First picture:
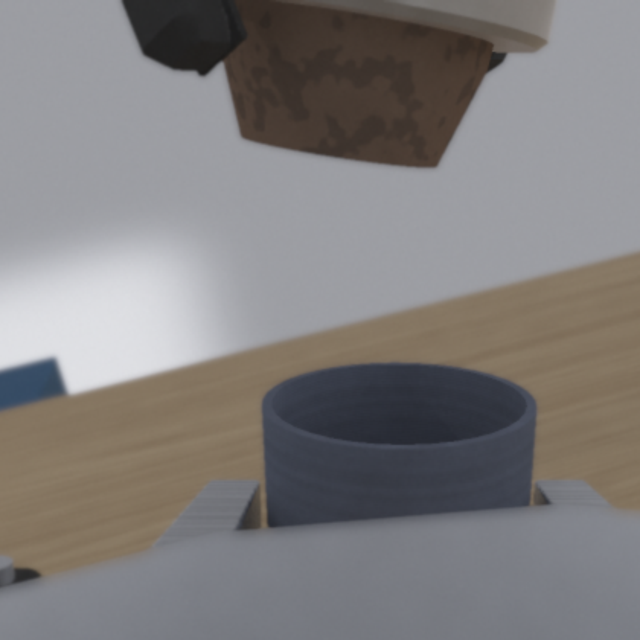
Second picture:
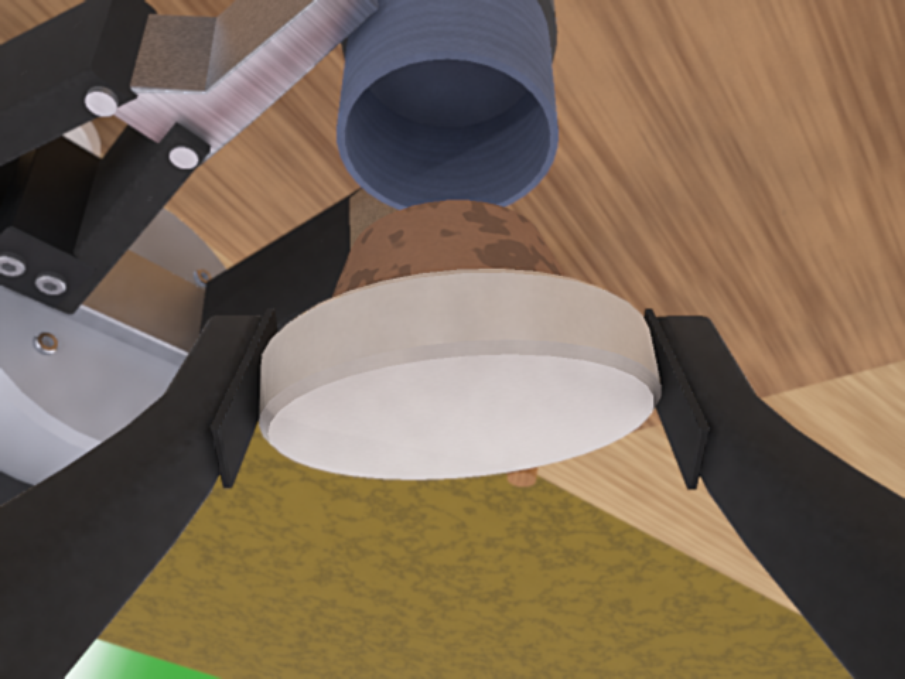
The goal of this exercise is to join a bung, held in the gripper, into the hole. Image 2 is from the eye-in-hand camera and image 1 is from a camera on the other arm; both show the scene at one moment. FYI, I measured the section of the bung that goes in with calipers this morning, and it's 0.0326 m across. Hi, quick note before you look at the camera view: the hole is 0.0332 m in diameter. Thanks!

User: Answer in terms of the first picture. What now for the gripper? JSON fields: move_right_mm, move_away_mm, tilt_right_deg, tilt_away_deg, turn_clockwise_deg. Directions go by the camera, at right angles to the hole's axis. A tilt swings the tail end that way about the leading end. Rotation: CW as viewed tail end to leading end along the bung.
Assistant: {"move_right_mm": 7.5, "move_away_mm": -6.5, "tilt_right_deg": -8, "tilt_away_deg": 1, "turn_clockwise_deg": 0}
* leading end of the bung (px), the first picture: [340, 151]
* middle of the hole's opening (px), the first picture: [398, 399]
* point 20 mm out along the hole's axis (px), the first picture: [400, 244]
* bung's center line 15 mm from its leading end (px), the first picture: [356, 19]
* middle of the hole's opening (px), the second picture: [447, 145]
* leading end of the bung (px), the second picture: [446, 256]
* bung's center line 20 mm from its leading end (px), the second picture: [459, 403]
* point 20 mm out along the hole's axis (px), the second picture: [446, 242]
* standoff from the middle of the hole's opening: 30 mm
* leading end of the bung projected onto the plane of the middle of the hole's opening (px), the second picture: [448, 96]
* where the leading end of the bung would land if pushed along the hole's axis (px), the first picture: [342, 384]
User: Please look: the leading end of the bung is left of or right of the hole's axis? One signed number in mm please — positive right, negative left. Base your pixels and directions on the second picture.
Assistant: 0
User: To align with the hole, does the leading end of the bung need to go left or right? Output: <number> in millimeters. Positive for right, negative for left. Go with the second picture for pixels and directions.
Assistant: 0
